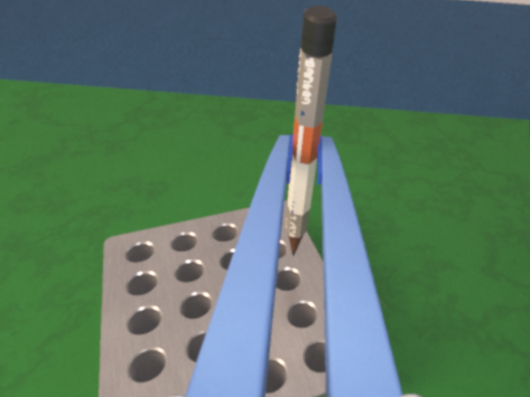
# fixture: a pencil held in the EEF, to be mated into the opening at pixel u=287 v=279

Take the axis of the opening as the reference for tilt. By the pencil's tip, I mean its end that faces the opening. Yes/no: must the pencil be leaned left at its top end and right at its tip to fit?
yes
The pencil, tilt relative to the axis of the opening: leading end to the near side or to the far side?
far side
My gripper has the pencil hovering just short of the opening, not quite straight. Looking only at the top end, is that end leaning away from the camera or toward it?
Toward the camera.
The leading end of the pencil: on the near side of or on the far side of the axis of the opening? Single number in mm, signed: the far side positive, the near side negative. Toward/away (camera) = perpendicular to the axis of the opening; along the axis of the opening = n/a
6.9
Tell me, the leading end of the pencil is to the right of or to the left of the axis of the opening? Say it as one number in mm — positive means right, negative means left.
2.8
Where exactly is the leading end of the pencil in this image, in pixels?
[293, 255]
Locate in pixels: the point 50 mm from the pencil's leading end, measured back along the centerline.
[300, 189]
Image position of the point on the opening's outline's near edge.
[286, 289]
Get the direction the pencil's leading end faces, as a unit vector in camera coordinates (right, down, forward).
[-0.13, 0.72, 0.68]
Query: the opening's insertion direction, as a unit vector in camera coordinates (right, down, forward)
[-0.07, 0.86, 0.50]
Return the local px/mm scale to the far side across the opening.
1.6
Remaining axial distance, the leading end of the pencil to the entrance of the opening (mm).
8.9 mm
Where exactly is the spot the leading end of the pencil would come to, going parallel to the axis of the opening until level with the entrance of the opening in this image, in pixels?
[293, 268]
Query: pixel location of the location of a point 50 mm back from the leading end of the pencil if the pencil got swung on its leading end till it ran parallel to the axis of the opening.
[295, 170]
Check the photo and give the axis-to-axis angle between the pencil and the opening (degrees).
14 degrees
